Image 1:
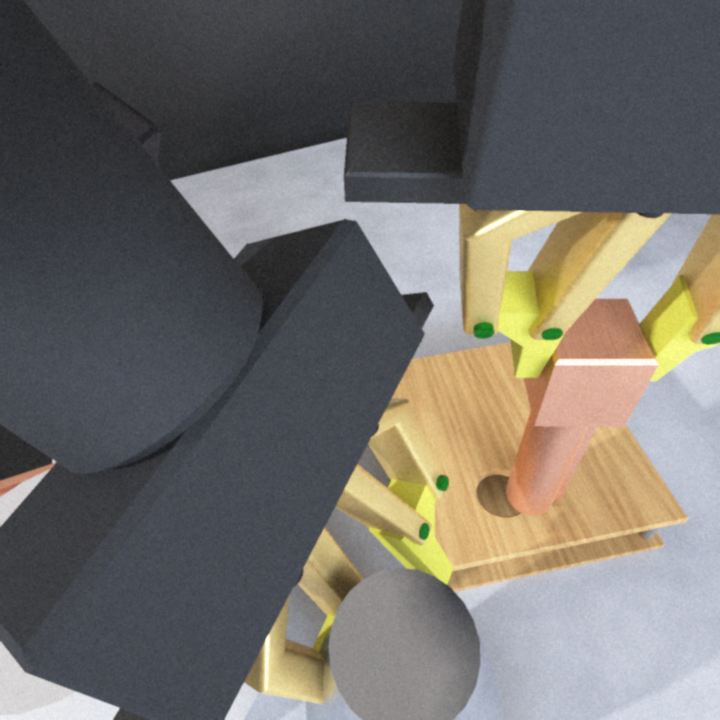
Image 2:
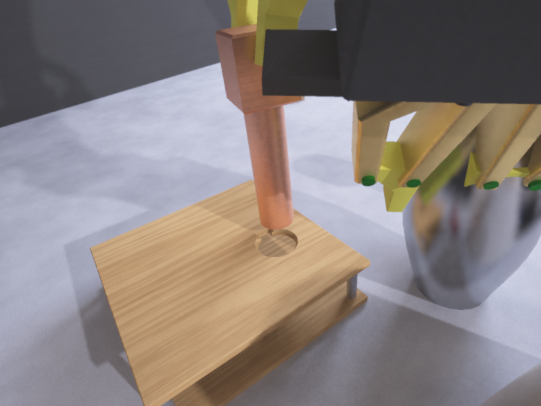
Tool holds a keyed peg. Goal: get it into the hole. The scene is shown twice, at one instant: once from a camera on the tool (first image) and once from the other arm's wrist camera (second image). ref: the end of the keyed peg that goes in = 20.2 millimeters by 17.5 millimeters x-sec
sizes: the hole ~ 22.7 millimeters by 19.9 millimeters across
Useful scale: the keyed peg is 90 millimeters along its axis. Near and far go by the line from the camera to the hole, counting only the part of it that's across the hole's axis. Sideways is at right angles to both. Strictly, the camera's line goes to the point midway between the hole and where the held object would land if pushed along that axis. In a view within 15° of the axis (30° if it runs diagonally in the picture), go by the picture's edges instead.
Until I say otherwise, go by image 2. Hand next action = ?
Twist the keyed peg 13° counterclockwise, as seen from its rear end. Shift the keyed peg 1.8 mm left and 9.7 mm towards the camera. Then slide it straight in.
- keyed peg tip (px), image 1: (528, 495)
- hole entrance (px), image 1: (501, 492)
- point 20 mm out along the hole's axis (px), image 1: (509, 466)
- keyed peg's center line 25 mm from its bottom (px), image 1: (542, 461)
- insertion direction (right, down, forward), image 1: [0.06, 0.68, 0.73]
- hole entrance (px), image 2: (276, 242)
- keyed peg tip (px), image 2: (277, 220)
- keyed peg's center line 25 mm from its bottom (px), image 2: (272, 178)
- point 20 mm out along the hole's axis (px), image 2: (272, 209)
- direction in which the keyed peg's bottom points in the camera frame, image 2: [0.11, 0.83, 0.54]
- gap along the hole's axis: 6.5 mm
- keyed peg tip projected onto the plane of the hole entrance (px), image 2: (278, 230)
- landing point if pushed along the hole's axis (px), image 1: (525, 503)
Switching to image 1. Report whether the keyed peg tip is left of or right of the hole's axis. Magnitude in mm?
9.8 mm right
